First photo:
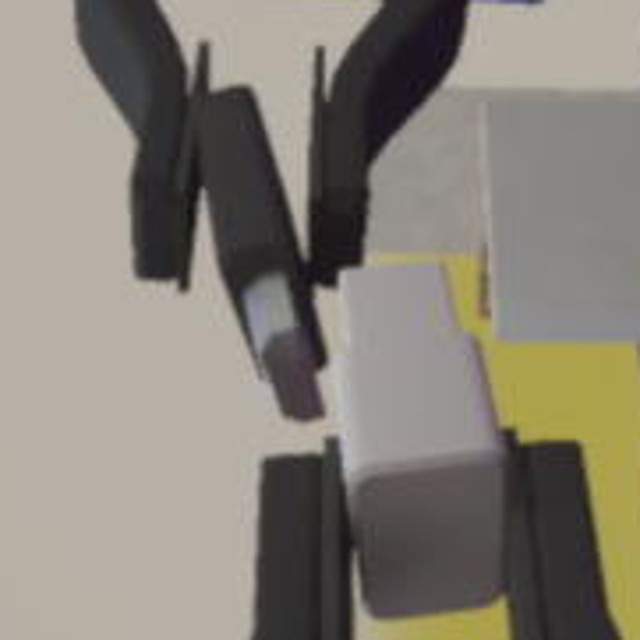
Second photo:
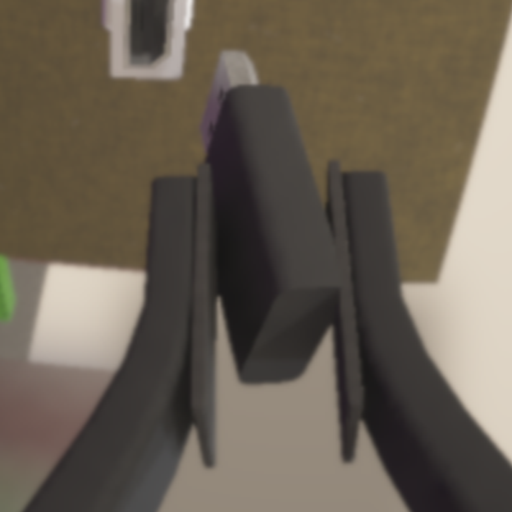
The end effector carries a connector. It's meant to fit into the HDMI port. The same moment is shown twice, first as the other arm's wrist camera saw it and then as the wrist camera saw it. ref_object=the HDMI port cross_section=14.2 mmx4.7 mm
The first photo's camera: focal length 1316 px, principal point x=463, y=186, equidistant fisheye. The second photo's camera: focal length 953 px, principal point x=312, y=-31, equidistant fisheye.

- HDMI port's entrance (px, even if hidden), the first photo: x=396, y=339
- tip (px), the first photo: x=290, y=381
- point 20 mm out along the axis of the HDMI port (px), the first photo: x=374, y=203
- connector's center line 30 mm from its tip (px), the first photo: x=249, y=194
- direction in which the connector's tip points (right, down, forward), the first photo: [0.25, 0.61, -0.75]
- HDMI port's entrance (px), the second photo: x=148, y=24
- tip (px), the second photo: x=227, y=89
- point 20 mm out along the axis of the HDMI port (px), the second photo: x=149, y=142
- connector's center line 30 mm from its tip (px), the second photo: x=274, y=279
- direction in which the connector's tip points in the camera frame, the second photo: [-0.23, -0.61, 0.75]
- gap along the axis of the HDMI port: 3.5 mm
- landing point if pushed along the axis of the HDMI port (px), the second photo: x=225, y=70
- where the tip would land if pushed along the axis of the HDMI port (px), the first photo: x=292, y=407

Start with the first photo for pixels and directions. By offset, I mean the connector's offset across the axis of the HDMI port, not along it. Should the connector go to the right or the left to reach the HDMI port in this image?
The right

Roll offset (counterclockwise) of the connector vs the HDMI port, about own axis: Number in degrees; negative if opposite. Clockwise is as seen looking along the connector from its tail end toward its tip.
-7.9

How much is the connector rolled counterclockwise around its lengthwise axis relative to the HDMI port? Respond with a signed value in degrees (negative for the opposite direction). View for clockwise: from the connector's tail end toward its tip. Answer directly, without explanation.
-7.9

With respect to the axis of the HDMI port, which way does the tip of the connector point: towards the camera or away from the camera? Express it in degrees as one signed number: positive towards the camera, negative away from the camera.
-0.4

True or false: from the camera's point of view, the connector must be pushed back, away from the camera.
False

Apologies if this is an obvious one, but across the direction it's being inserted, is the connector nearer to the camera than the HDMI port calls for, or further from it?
further

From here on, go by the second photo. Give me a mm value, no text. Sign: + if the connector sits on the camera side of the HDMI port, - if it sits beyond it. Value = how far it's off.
-8.9

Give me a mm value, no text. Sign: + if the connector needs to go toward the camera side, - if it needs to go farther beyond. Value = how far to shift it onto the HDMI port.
8.9

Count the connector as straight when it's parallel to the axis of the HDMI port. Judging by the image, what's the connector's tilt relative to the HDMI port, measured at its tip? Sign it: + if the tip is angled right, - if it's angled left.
-5.9°

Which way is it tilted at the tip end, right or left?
left
